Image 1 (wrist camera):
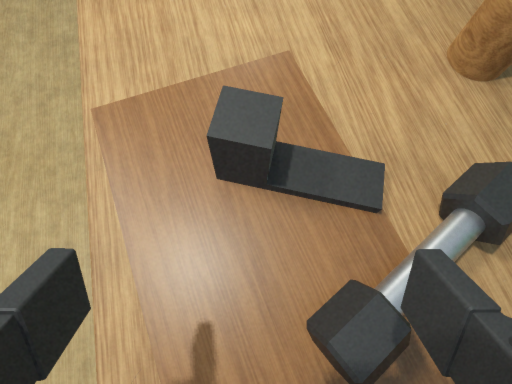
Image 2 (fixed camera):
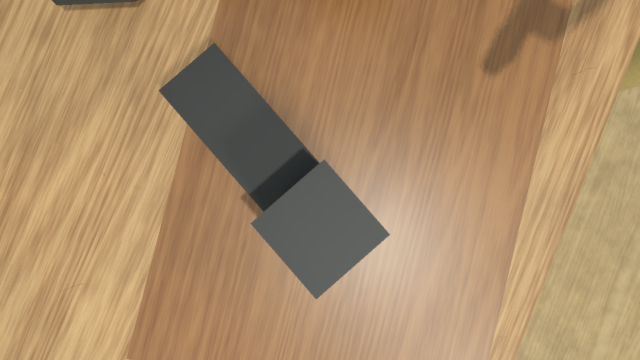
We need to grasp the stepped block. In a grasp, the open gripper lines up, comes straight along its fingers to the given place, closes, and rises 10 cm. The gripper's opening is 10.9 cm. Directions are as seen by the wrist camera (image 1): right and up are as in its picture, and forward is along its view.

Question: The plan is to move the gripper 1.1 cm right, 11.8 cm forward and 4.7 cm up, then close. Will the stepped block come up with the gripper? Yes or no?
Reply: No
